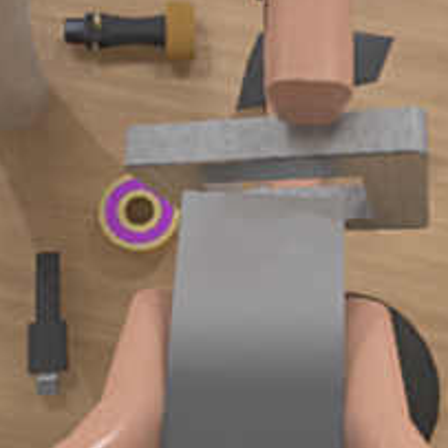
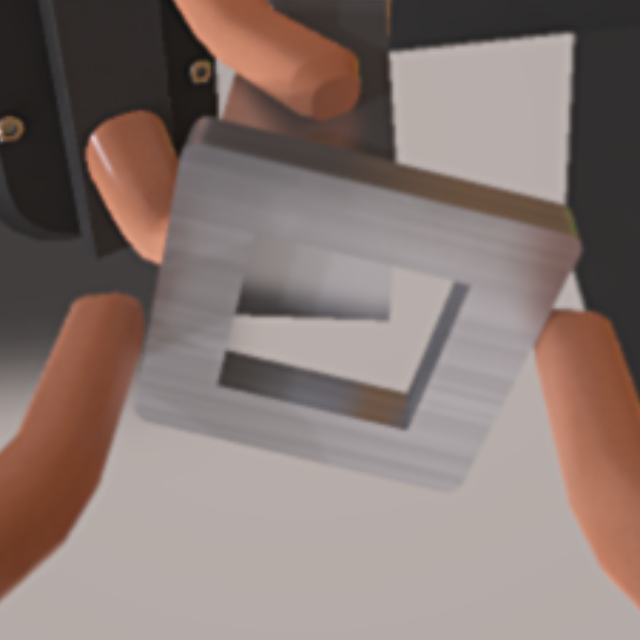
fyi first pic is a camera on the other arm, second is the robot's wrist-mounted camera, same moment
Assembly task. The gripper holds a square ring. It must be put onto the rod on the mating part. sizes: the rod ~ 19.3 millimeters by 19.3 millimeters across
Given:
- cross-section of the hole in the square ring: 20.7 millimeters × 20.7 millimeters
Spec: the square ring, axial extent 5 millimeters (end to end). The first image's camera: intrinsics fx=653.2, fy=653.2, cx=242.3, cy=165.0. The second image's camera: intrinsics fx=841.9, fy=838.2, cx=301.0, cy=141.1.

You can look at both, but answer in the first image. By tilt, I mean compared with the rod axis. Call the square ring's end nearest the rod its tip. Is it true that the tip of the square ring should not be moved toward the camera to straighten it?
No
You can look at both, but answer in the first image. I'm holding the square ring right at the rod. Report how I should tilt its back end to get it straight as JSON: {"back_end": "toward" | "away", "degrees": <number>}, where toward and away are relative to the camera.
{"back_end": "away", "degrees": 2}
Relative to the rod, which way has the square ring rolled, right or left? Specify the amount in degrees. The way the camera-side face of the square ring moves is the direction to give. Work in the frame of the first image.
Left, 14°
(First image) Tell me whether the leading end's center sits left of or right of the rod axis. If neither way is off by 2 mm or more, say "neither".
Right
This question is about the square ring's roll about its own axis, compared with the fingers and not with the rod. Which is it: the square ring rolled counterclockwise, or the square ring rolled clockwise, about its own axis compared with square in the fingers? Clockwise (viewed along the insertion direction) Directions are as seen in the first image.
Clockwise
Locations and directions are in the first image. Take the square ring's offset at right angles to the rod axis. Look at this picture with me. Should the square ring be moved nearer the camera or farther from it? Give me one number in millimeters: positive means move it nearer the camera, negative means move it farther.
+4.1 mm
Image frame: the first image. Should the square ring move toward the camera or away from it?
toward
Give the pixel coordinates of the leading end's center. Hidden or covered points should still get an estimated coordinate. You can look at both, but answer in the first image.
(293, 202)
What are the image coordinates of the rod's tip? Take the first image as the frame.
(263, 216)
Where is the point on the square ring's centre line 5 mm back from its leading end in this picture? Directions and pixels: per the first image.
(294, 168)
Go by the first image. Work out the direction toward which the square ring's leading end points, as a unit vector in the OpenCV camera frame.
[-0.04, 0.95, -0.32]
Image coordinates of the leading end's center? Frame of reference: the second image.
(339, 302)
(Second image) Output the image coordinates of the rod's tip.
(302, 250)
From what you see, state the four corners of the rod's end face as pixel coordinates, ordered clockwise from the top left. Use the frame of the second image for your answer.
(205, 171), (398, 176), (389, 321), (217, 315)
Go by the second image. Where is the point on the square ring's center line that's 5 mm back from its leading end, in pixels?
(336, 336)
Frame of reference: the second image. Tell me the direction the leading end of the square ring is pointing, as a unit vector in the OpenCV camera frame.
[0.10, -0.50, 0.86]
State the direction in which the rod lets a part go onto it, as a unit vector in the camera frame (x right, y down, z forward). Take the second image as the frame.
[0.06, -0.51, 0.86]
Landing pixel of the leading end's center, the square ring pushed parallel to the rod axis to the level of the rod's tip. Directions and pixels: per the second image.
(340, 281)
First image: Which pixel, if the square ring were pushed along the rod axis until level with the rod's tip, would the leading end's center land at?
(293, 226)
